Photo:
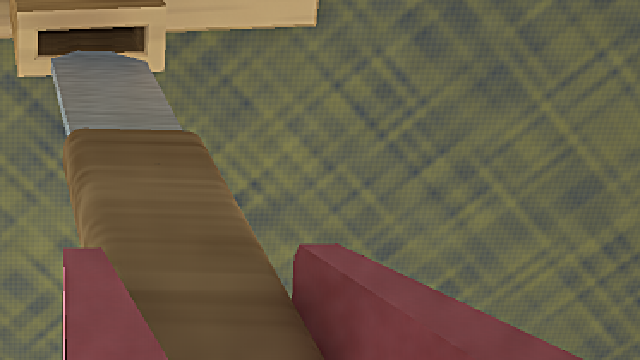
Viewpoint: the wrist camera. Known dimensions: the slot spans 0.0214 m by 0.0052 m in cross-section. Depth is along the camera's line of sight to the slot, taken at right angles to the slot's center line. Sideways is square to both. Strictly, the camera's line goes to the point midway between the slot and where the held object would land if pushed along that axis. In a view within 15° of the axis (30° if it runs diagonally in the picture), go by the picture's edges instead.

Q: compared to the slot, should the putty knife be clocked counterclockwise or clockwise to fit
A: counterclockwise

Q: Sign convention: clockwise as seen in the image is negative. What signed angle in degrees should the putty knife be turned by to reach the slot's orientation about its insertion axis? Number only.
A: 4

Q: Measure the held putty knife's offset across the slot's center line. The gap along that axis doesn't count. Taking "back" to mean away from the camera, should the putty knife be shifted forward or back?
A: forward

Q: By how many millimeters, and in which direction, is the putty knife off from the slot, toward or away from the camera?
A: 2 mm away from the camera

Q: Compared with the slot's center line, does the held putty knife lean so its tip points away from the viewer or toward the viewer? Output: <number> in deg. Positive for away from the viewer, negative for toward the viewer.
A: 0

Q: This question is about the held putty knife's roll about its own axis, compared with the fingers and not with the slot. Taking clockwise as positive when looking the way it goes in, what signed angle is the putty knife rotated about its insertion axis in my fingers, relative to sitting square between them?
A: 3°
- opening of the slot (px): (91, 42)
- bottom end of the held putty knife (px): (94, 53)
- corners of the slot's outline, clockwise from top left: (38, 31), (145, 27), (144, 52), (38, 56)
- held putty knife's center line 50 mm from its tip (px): (127, 140)
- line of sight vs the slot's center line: 17 deg
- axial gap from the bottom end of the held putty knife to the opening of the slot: 1 mm
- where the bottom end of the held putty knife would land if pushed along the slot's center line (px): (93, 53)
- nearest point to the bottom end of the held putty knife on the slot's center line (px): (91, 42)
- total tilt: 0 deg
